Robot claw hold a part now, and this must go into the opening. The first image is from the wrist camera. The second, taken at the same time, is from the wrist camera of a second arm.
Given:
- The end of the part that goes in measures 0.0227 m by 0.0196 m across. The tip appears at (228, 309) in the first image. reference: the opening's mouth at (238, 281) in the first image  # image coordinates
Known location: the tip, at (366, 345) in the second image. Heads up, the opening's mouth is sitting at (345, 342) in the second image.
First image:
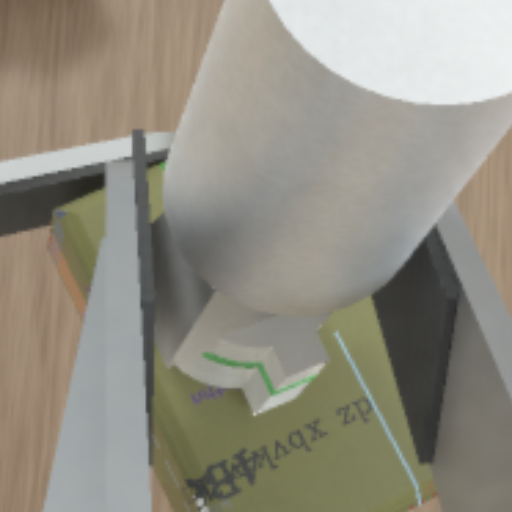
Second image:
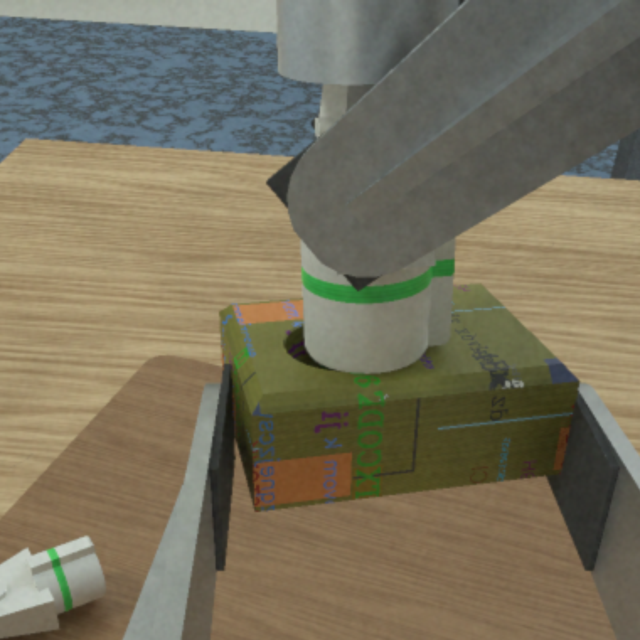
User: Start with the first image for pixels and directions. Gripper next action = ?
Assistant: Turn the part 3° counterclockwise, as seen from its tail end. Move the part 0.0014 m right and 0.0036 m up in the image. Then push it straight in.
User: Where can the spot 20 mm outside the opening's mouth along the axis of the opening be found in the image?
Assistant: (270, 236)
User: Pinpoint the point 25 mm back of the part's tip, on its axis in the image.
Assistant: (263, 246)
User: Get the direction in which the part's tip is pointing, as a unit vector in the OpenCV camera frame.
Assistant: [-0.10, 0.35, 0.93]
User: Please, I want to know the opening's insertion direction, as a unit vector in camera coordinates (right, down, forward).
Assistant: [-0.12, 0.32, 0.94]
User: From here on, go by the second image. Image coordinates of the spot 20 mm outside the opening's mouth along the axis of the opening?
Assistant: (349, 221)
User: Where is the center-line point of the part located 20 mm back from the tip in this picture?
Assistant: (366, 223)
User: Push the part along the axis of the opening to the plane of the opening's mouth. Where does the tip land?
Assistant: (366, 348)
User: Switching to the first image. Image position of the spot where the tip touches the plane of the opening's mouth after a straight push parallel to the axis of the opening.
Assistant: (227, 310)
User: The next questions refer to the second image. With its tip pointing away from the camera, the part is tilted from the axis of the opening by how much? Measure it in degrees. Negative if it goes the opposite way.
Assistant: 1
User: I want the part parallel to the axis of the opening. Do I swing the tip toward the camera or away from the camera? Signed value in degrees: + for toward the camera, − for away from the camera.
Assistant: 1
